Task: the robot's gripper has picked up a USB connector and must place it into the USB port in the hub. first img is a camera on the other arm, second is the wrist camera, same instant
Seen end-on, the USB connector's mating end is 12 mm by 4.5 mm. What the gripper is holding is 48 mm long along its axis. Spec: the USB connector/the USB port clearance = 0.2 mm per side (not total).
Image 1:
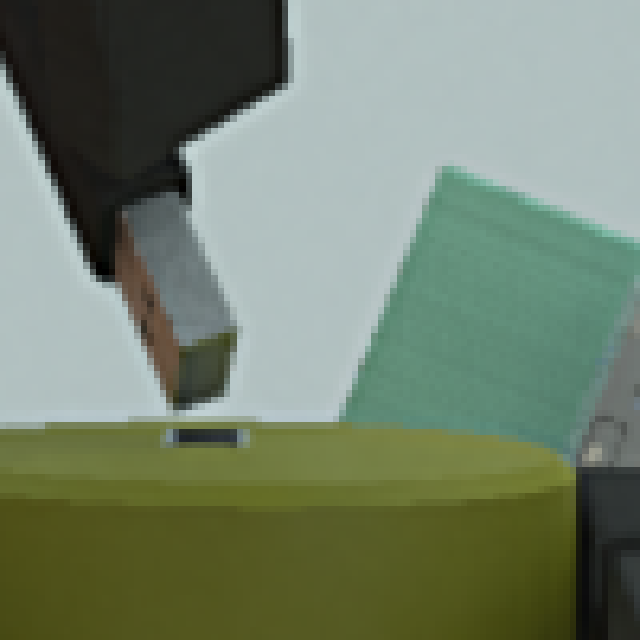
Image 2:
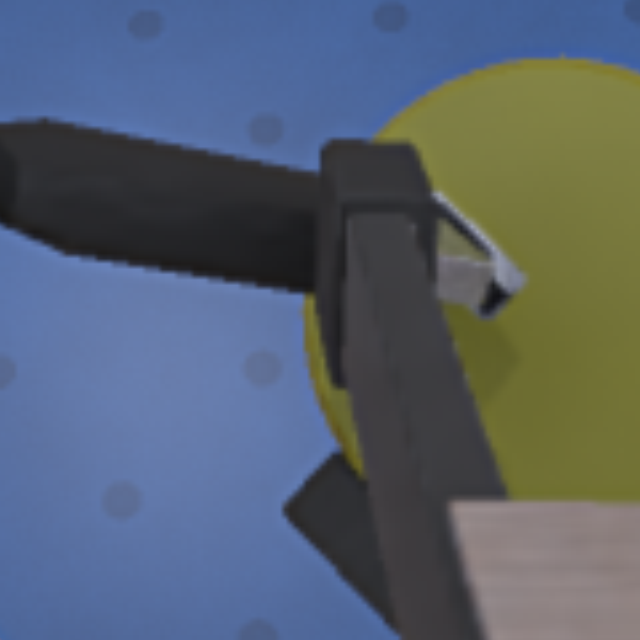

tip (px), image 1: (206, 374)
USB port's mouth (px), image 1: (206, 437)
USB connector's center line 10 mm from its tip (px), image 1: (154, 256)
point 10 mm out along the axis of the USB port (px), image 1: (208, 299)
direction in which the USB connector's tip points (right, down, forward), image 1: [0.38, 0.83, -0.40]
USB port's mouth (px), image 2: (460, 255)
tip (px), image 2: (456, 258)
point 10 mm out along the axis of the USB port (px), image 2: (425, 232)
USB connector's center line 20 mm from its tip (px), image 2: (277, 225)
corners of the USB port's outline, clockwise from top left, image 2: (433, 194), (522, 279), (487, 318), (399, 231)
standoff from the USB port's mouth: 4.7 mm
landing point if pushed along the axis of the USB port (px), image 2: (472, 268)
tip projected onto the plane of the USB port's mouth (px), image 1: (205, 439)

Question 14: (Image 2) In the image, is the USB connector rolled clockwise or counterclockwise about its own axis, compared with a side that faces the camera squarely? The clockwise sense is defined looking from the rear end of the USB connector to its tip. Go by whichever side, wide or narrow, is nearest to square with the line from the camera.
clockwise

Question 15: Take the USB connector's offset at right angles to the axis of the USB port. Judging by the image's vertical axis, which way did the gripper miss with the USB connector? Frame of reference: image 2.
Down

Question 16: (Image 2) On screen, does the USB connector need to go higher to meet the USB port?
Yes

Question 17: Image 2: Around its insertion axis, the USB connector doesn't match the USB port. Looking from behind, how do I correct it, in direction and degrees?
Clockwise by 9.8°

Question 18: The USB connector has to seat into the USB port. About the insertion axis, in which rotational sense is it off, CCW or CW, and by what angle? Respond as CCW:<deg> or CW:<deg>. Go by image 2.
CCW:9.8
